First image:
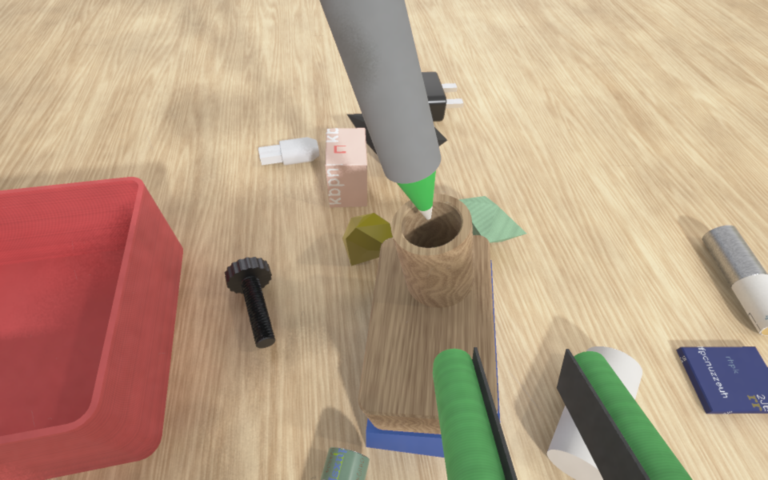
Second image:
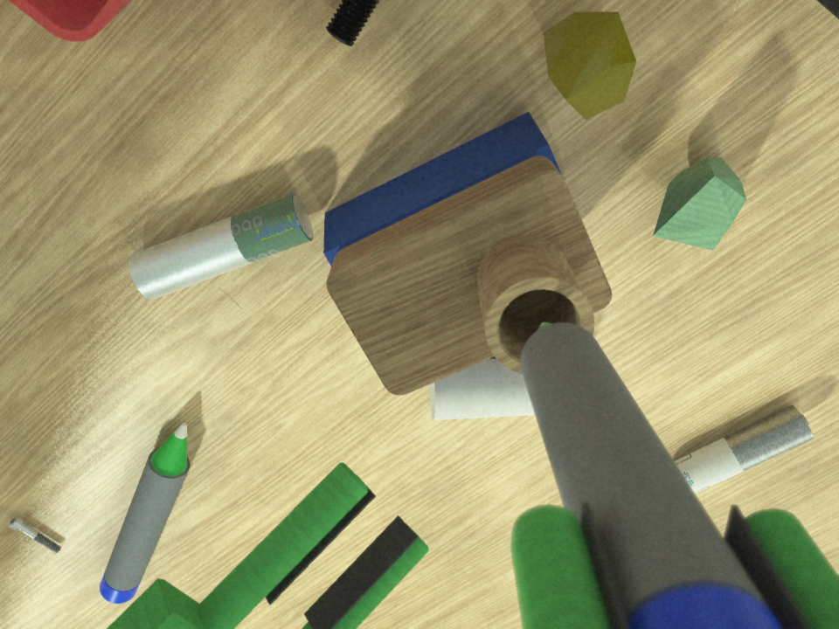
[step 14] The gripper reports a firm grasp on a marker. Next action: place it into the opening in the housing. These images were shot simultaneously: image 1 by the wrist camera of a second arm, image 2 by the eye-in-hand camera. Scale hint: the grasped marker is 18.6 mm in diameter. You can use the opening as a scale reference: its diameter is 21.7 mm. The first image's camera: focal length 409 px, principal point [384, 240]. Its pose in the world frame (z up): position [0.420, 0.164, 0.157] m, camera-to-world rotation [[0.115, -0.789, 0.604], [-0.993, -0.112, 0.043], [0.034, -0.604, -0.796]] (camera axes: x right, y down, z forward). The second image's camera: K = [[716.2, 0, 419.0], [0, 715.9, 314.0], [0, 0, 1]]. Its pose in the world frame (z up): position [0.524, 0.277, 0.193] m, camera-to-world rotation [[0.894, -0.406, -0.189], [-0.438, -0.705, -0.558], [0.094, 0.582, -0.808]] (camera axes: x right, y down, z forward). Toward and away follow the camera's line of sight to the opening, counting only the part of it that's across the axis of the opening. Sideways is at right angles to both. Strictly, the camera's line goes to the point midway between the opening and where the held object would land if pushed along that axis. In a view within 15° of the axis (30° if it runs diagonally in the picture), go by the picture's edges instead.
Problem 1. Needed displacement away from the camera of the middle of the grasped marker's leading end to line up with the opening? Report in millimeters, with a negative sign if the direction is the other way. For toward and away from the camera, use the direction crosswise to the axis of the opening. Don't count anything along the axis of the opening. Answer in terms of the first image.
-1.5
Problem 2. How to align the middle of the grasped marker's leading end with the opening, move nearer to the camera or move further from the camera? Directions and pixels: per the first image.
nearer
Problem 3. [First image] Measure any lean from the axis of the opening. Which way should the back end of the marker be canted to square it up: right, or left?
It should be canted right.
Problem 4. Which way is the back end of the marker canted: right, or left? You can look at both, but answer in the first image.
It's canted left.
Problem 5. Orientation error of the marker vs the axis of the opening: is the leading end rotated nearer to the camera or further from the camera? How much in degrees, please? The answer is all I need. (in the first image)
nearer, 3°
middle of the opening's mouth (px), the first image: [430, 222]
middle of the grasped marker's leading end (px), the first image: [428, 217]
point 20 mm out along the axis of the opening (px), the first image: [424, 182]
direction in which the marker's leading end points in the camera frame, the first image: [0.28, 0.64, 0.71]
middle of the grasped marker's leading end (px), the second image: [544, 325]
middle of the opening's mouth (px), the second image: [539, 327]
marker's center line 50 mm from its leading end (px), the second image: [582, 407]
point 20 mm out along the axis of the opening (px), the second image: [551, 363]
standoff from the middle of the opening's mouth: 1.2 mm
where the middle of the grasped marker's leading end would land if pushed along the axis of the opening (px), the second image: [543, 323]
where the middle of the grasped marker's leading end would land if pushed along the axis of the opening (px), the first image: [428, 219]
